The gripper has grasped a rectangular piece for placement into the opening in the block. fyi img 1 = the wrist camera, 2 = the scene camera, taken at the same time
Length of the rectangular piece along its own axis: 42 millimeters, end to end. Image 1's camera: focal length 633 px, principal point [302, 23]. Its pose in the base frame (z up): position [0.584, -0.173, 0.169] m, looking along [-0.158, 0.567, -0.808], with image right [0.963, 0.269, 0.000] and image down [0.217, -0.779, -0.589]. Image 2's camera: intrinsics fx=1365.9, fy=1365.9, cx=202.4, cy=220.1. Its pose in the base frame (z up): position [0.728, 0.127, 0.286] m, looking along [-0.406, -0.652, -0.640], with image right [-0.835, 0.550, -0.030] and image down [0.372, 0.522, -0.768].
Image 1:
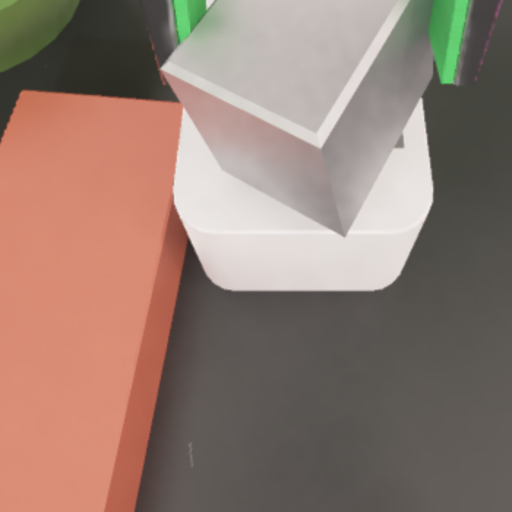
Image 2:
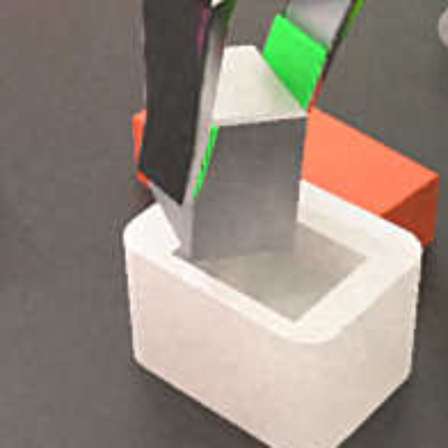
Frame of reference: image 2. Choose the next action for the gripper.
Tilt the rectangular piece's tail end 4.9 deg left and 6.3 deg to the near side, pivoting on its bottom. Roll it 31.0 deg counterclockwise, as seen from its tail end. Shift the rectangular piece 13.5 mm right and 11.1 mm to the near side. Then push it straight in.
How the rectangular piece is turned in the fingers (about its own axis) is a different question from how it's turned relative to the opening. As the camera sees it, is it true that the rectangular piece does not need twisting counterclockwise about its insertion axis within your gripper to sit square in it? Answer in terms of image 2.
No
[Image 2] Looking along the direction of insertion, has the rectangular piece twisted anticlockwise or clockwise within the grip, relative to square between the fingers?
clockwise
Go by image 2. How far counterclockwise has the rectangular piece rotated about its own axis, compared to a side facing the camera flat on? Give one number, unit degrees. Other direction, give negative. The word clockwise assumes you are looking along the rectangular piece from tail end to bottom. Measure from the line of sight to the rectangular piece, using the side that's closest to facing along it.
+21.0
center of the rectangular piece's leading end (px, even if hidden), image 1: [330, 124]
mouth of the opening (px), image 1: [326, 63]
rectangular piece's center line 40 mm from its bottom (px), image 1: [304, 11]
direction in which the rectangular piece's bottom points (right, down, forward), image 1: [0.14, 0.58, 0.80]
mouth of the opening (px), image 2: [269, 255]
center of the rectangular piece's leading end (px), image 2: [218, 218]
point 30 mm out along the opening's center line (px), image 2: [269, 166]
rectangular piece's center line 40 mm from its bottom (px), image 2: [228, 88]
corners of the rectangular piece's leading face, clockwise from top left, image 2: [153, 189], [241, 178], [287, 249], [192, 263]
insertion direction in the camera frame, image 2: [0.03, 0.77, 0.64]
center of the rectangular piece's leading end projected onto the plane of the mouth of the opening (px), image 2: [218, 229]
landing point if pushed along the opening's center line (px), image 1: [329, 133]
